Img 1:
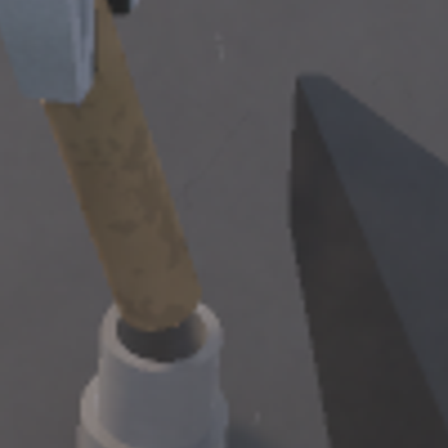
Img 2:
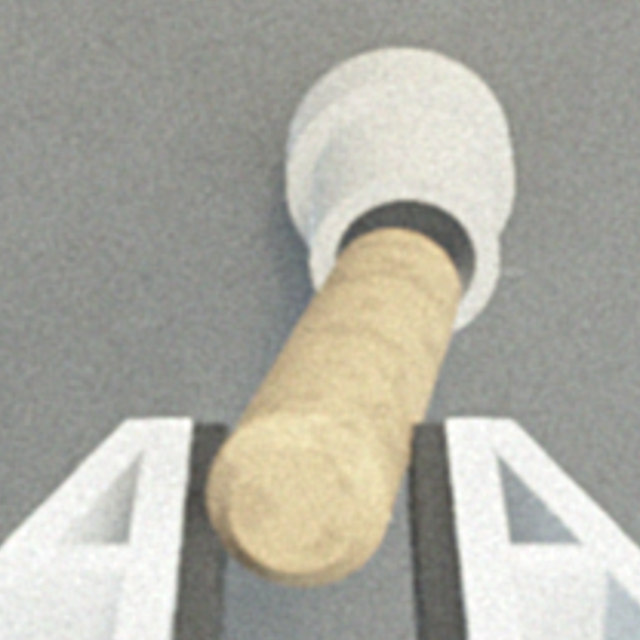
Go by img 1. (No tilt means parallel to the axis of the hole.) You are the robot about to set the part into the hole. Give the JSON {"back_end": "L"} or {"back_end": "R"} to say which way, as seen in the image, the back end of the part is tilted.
{"back_end": "L"}
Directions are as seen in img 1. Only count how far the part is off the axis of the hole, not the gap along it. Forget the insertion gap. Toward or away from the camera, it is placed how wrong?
Too much toward the camera
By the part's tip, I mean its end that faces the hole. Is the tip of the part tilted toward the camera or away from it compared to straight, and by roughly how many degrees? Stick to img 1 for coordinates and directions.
Away from the camera, 4°
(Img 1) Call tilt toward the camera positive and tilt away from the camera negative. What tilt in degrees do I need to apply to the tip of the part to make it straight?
+4°
